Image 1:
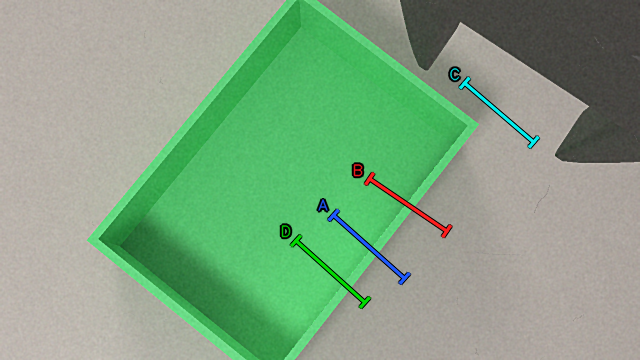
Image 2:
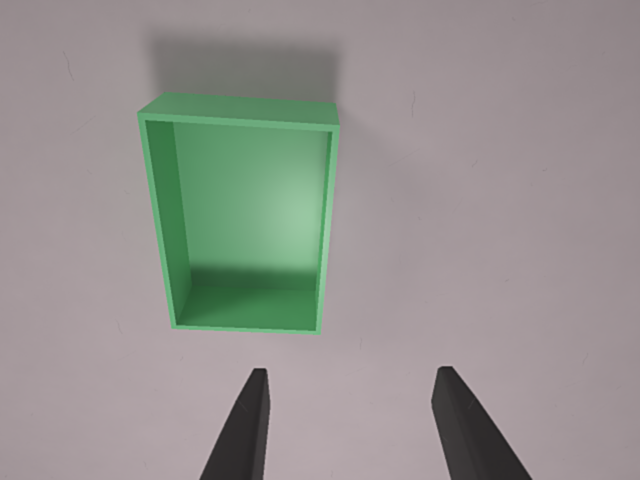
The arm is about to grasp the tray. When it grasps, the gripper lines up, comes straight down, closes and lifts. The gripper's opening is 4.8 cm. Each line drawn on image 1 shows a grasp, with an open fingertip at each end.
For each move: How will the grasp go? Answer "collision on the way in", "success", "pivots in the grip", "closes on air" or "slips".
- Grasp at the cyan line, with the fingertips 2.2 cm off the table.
closes on air
